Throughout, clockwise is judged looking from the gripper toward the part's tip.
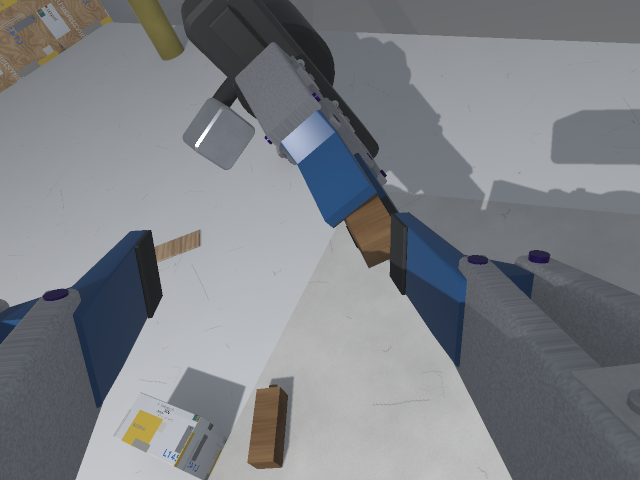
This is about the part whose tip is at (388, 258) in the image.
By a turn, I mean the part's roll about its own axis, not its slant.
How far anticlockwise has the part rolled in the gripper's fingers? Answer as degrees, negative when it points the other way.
20
